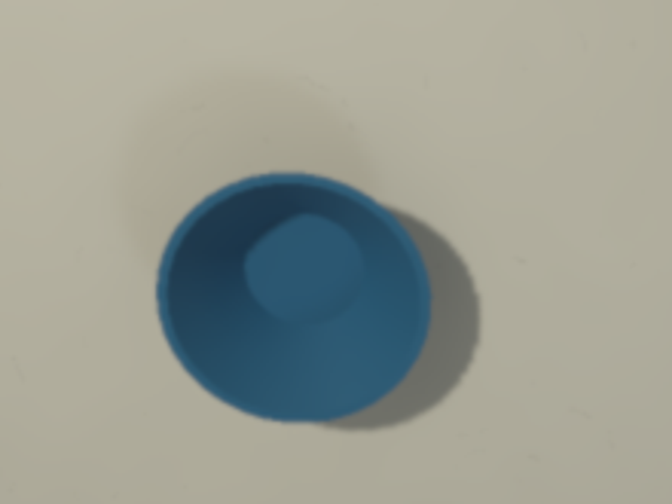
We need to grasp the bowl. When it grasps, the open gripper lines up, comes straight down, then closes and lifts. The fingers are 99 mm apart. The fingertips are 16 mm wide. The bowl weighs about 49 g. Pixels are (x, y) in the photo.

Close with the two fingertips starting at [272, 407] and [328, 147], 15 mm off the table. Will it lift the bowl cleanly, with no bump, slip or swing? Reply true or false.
true
